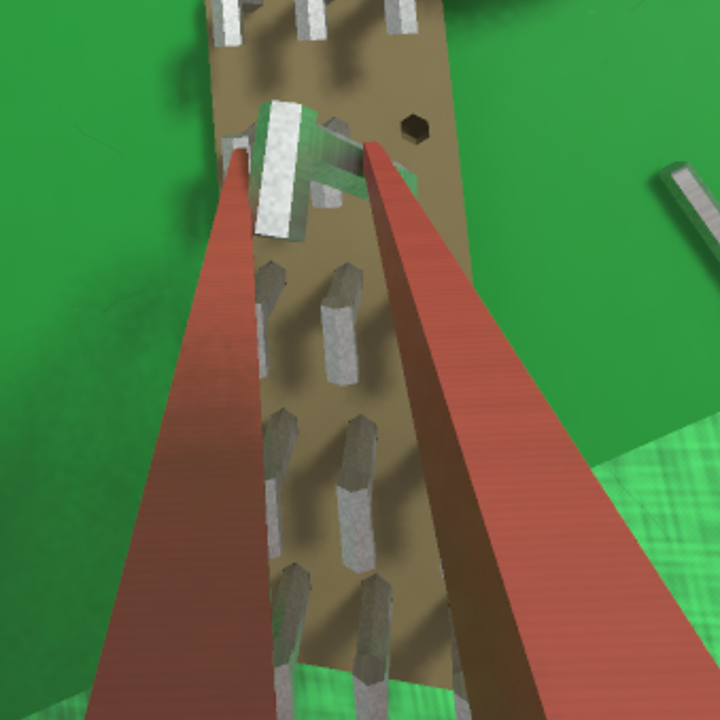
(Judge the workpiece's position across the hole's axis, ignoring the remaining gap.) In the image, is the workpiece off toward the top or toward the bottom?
Top
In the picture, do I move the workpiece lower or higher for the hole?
Move it lower in the picture.
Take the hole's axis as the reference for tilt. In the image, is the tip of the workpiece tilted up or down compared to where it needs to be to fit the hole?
down
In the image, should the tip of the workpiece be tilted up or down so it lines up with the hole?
up
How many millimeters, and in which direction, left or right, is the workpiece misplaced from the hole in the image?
2.4 mm, left
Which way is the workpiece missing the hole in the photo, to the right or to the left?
It's missing it to the left.
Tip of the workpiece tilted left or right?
Right
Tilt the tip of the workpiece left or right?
Left
